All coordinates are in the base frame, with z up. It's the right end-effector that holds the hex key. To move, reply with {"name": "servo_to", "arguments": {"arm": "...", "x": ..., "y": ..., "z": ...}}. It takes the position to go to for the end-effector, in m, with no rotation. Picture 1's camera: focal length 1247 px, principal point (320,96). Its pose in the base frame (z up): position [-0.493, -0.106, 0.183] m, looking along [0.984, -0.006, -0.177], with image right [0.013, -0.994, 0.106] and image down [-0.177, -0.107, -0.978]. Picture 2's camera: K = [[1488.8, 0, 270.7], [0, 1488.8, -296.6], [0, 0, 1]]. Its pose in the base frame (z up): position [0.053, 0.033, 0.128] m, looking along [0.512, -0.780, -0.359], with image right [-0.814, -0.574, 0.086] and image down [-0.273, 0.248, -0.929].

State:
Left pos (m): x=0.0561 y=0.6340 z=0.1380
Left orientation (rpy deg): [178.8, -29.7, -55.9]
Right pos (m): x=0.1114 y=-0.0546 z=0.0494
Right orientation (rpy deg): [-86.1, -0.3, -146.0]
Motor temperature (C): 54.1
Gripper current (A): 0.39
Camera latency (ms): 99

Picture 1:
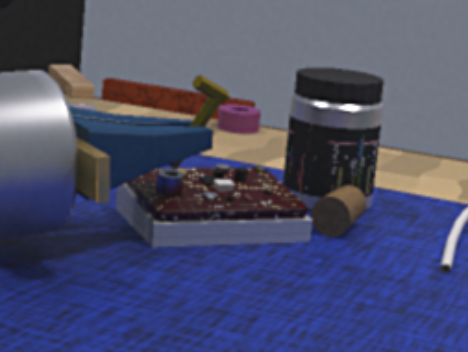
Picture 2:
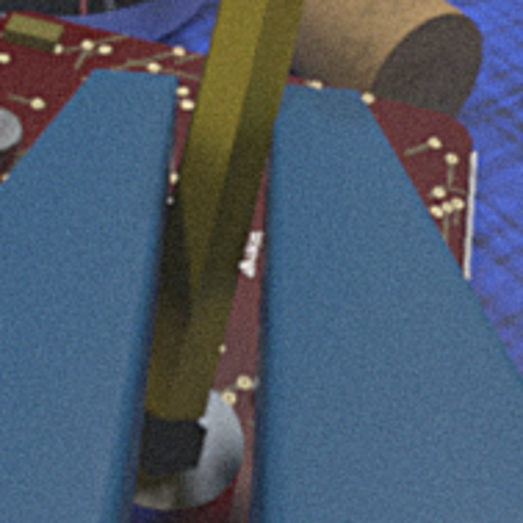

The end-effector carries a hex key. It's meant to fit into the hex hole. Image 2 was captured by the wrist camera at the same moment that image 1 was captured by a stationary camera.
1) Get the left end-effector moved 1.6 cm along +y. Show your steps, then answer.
Now at x=0.0561 y=0.6340 z=0.1380
Move by x=0.0000 y=0.0160 z=0.0000
x: 0.0561 + 0.0000 = 0.0561
y: 0.6340 + 0.0160 = 0.6500
z: 0.1380 + 0.0000 = 0.1380
=> {"name": "servo_to", "arguments": {"arm": "left", "x": 0.0561, "y": 0.6500, "z": 0.1380}}
